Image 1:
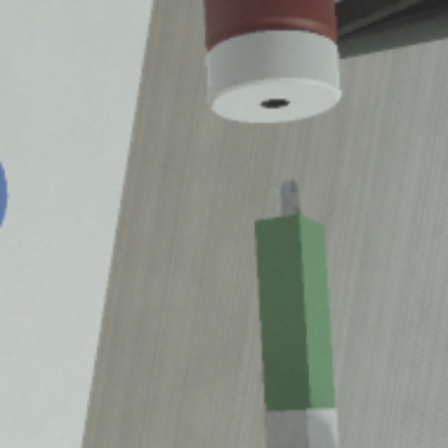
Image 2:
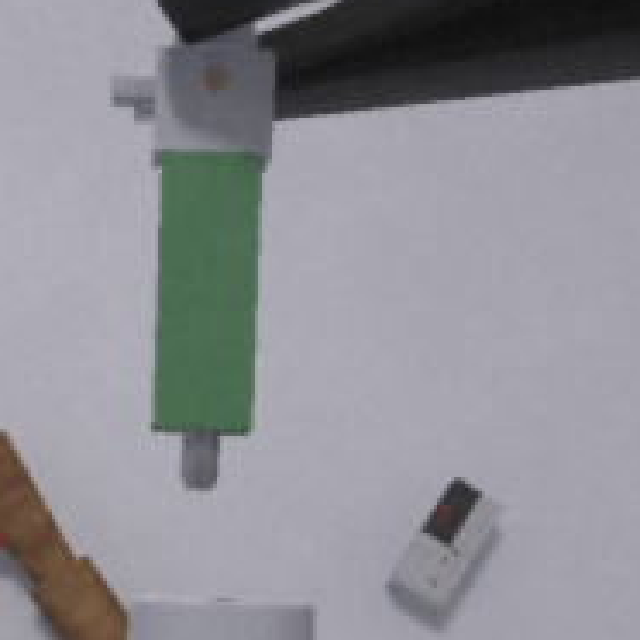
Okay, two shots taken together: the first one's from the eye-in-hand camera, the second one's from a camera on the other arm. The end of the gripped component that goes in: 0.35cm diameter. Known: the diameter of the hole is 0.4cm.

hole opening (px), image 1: (274, 103)
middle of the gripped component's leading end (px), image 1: (287, 182)
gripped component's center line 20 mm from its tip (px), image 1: (296, 331)
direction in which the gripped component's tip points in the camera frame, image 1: [-0.06, -1.00, 0.04]
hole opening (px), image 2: (222, 599)
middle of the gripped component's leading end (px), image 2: (199, 489)
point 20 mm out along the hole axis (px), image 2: (229, 384)
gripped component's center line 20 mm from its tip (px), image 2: (206, 274)
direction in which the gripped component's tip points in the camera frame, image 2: [-0.03, 1.00, -0.01]
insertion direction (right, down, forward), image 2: [-0.03, 1.00, 0.00]
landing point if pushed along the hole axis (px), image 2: (195, 598)
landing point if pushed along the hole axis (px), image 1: (283, 108)
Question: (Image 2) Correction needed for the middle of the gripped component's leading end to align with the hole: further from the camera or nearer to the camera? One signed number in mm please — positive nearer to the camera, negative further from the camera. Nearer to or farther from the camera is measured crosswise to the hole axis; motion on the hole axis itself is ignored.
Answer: -0.3
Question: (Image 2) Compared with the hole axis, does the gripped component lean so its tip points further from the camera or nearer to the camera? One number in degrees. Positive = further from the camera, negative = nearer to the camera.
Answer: 0
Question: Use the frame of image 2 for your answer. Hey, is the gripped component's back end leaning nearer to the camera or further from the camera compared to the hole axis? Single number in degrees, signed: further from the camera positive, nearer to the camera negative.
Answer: 0
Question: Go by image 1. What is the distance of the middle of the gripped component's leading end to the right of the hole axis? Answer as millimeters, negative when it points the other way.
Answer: 1.1
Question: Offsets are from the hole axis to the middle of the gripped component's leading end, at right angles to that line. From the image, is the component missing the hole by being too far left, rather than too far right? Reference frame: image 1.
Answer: No
